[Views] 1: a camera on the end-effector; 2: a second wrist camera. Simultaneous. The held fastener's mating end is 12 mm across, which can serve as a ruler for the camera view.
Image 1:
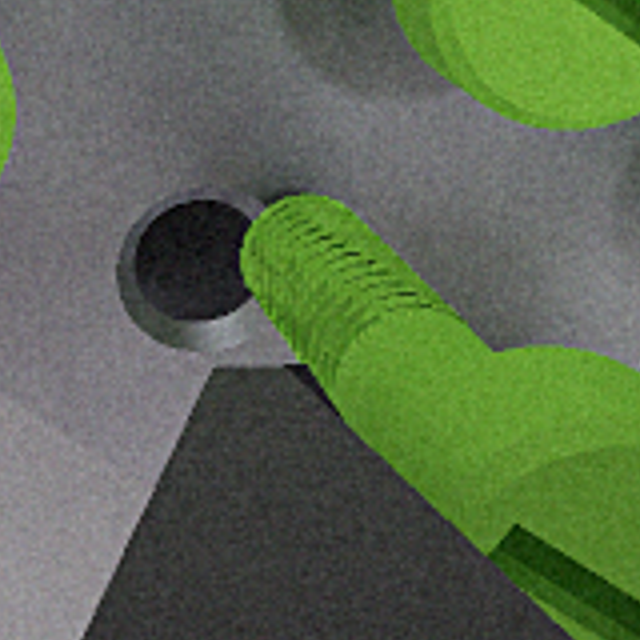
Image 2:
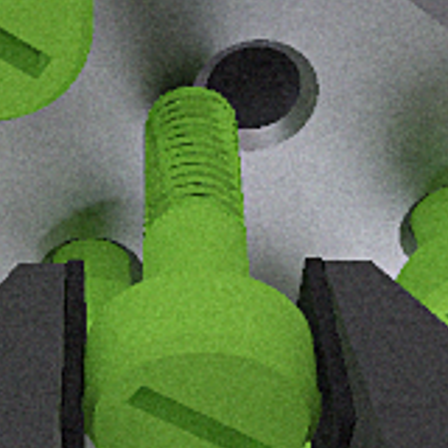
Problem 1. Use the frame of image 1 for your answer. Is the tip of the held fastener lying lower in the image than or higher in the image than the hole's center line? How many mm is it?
3 mm higher
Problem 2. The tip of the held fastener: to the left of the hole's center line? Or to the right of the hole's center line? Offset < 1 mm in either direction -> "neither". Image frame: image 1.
Right
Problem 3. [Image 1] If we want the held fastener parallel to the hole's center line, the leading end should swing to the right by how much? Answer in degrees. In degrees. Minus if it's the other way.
+2
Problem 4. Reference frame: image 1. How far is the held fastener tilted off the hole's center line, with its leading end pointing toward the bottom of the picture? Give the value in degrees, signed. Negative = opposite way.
0
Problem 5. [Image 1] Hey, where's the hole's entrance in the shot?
(205, 270)
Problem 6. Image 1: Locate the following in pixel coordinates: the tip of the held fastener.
(302, 253)
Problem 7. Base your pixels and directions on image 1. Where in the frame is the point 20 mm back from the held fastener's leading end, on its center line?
(391, 359)
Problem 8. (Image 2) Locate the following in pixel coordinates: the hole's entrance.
(254, 97)
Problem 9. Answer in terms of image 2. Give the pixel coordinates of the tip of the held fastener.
(191, 124)
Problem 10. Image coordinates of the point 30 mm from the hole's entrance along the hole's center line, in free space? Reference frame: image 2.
(282, 254)
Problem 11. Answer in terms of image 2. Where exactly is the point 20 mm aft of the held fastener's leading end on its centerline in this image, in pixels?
(194, 225)
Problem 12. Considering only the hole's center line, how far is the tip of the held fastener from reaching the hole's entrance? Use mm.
2 mm
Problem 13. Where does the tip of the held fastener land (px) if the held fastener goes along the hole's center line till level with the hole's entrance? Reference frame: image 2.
(190, 114)
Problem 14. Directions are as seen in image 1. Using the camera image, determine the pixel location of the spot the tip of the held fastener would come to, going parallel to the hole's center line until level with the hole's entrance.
(295, 243)
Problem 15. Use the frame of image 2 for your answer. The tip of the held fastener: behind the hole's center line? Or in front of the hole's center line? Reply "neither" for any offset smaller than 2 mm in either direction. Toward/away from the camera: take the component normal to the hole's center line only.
neither
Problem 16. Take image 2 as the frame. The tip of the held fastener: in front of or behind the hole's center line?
Behind
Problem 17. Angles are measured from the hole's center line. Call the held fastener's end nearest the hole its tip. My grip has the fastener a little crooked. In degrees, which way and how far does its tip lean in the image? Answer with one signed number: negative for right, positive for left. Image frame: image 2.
-2°
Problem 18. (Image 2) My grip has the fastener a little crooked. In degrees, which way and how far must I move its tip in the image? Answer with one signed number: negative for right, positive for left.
2°
